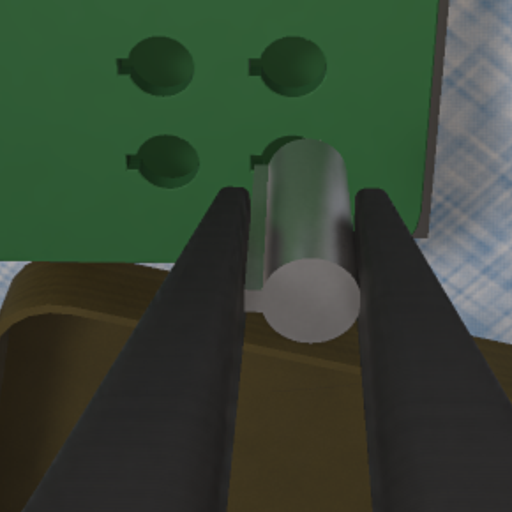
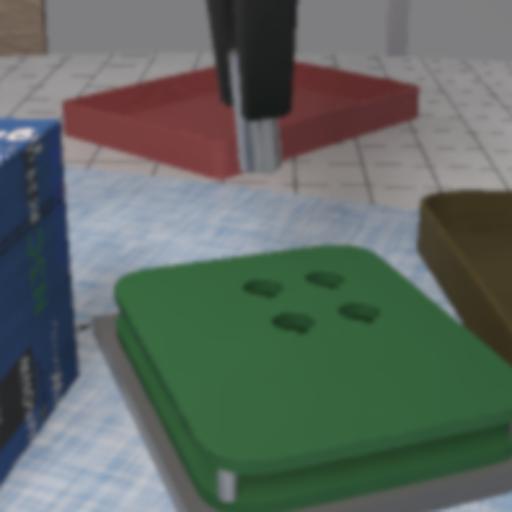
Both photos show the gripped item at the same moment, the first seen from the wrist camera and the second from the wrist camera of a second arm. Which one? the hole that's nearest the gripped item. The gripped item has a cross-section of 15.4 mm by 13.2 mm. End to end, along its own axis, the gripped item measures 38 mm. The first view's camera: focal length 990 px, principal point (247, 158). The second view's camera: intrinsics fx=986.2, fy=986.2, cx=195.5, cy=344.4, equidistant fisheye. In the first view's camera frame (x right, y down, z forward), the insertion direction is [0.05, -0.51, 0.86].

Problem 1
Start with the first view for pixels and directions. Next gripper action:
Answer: Tilt the gripped item's back end 6° farther from the camera, pivoting on its tip. Shift the gripped item 3 mm left. Then push it straight in.
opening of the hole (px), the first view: (293, 68)
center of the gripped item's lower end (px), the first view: (306, 174)
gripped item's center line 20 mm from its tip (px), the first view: (308, 234)
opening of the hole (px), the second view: (263, 286)
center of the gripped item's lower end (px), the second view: (261, 166)
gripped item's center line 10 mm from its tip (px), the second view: (258, 136)
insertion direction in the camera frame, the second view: [0.02, 0.88, 0.47]
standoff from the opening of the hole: 41 mm
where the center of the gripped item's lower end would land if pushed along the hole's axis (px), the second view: (260, 283)
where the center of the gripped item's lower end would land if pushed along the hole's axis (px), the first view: (305, 67)
